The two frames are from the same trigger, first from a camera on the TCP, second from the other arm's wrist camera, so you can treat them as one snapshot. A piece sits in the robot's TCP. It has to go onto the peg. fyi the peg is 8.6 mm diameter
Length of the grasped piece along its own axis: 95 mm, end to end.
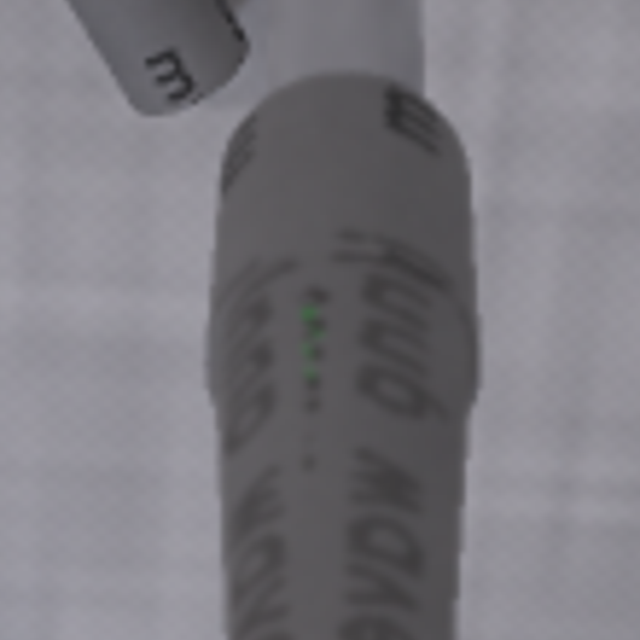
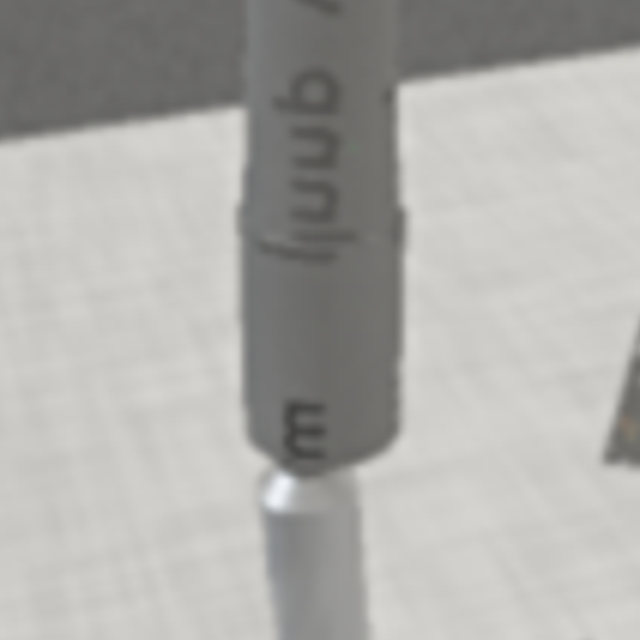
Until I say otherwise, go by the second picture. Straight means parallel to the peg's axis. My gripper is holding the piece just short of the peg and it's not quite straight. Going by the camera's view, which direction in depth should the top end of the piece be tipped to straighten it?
Toward the camera

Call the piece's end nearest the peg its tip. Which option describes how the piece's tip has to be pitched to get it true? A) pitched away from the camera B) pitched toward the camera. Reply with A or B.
A

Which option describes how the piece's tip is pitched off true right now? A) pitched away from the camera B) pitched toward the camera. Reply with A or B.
B

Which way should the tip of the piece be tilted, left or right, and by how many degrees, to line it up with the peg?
Right, 4 degrees

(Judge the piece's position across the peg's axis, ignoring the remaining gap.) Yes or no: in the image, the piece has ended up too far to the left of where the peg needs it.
No
